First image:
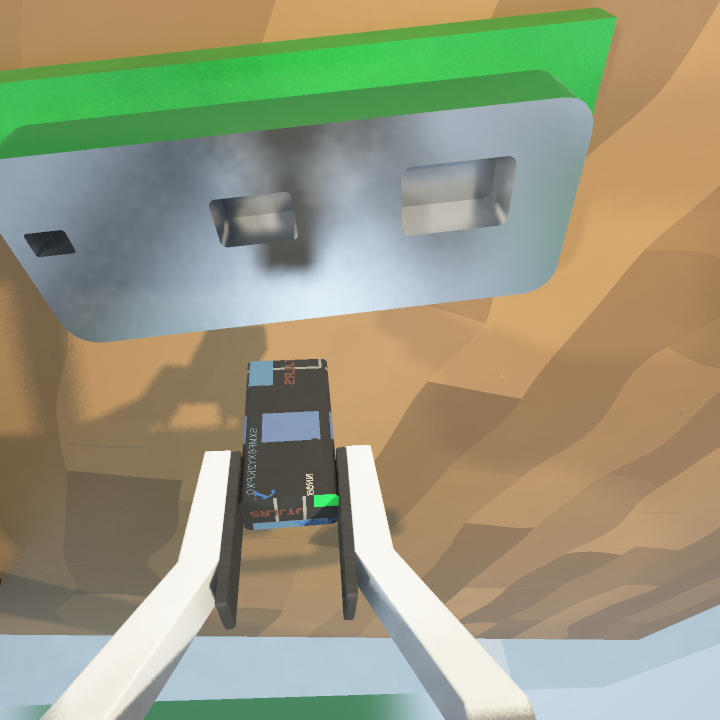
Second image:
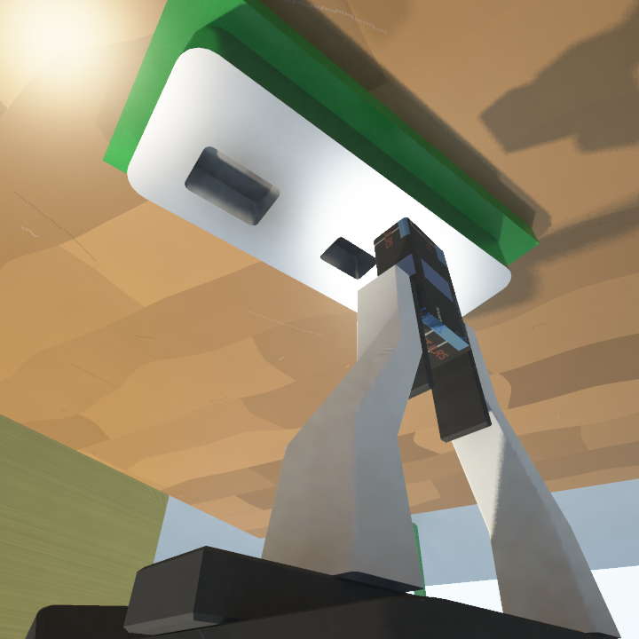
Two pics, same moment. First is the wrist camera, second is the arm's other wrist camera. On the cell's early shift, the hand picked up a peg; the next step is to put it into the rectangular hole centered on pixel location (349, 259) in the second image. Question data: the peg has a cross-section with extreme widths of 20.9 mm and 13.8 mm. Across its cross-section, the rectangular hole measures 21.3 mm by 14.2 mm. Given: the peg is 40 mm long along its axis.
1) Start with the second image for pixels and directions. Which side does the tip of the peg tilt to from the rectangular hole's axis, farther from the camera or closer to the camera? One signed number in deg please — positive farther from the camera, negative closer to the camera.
1
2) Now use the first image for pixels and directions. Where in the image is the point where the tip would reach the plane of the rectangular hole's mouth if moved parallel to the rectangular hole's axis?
[288, 312]
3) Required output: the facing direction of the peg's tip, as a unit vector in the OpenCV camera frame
[-0.11, -0.72, 0.68]
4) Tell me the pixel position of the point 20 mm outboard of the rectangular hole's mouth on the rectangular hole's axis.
[250, 264]
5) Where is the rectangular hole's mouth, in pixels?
[254, 220]
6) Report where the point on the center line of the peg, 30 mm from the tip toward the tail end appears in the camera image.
[290, 473]
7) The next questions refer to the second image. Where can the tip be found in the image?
[409, 247]
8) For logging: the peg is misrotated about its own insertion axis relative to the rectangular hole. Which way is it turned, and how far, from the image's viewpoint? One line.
clockwise 7 degrees
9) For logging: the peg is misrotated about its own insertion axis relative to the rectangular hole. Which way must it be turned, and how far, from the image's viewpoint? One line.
counterclockwise 7 degrees
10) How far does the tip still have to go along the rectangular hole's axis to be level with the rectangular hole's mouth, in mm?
27.3 mm
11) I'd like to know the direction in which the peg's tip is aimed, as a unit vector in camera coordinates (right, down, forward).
[0.01, -0.73, 0.68]
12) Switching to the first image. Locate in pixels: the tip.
[288, 377]
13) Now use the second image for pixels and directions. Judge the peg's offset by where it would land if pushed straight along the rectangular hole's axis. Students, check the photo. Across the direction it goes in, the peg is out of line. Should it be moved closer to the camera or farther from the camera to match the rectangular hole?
Farther
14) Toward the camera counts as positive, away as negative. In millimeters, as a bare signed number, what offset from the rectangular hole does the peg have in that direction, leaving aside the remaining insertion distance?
24.7
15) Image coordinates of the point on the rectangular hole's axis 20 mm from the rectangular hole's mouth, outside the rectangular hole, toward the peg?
[351, 293]
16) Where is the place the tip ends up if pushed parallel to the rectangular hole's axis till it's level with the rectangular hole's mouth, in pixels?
[399, 199]
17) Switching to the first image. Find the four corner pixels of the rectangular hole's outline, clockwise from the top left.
[207, 200], [290, 191], [299, 239], [222, 248]
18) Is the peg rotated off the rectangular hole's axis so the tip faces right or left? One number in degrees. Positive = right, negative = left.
-1
